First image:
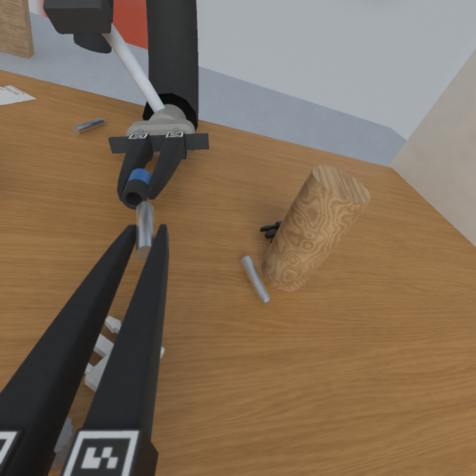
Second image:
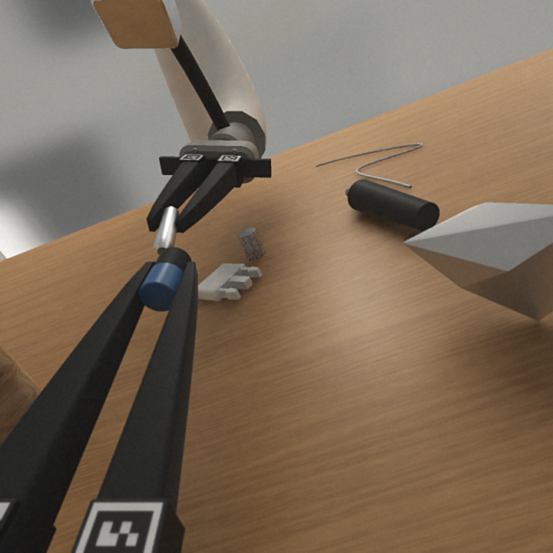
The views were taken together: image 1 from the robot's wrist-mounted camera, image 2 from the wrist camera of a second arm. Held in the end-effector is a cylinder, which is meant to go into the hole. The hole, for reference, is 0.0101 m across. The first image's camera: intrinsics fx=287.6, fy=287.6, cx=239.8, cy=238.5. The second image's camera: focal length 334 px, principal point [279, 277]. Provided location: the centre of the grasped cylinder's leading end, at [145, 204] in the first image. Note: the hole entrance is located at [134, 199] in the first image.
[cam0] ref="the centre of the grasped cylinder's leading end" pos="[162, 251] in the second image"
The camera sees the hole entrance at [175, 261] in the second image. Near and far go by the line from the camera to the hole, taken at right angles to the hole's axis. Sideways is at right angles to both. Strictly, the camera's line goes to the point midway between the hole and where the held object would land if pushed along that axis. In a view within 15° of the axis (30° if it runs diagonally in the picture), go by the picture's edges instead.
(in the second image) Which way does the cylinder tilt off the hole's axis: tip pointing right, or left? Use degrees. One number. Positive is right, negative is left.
+8
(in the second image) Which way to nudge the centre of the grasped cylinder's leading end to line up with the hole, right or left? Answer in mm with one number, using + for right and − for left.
+7
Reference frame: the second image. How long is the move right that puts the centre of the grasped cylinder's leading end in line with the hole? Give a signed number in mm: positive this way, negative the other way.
+7
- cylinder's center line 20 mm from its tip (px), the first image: [145, 222]
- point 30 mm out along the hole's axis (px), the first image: [123, 228]
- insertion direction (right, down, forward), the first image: [-0.09, -0.63, 0.77]
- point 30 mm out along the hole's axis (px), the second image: [189, 232]
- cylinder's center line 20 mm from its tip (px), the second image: [166, 233]
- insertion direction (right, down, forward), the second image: [0.00, 0.56, -0.83]
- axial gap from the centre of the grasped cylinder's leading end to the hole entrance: 8 mm
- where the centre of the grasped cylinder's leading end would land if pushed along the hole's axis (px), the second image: [158, 259]
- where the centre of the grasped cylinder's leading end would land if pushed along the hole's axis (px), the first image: [147, 197]
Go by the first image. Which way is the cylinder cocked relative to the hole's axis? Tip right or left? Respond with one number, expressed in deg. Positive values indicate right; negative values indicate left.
-9
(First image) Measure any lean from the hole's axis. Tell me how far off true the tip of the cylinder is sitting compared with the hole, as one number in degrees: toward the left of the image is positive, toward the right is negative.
9°
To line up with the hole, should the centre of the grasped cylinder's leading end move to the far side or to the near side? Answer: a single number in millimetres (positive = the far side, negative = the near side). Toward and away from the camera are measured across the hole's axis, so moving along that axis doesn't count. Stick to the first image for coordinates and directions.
+5
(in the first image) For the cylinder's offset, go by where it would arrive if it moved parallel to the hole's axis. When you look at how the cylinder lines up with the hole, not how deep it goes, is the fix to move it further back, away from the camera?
Yes
